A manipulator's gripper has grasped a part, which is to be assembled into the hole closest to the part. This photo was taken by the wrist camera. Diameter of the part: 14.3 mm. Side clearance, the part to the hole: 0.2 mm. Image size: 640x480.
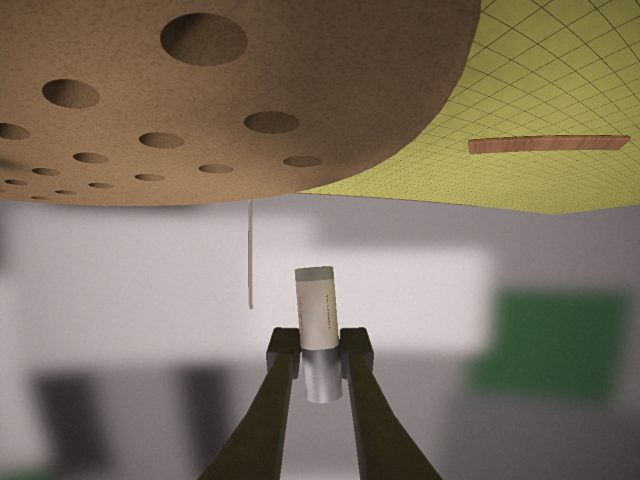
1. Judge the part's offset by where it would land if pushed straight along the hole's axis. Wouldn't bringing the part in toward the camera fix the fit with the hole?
Yes
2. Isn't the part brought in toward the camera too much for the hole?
No
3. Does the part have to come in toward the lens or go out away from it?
in
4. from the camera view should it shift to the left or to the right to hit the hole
to the left
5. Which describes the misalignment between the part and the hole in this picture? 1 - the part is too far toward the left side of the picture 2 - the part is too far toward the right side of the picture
2
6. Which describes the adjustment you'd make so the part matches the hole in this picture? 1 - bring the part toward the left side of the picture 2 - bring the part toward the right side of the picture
1
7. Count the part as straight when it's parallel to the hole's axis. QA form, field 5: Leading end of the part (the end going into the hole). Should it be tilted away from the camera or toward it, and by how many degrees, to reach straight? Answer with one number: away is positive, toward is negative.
-4°
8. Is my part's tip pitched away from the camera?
Yes.
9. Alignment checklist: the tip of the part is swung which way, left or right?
left
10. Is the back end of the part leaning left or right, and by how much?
Right, 4°
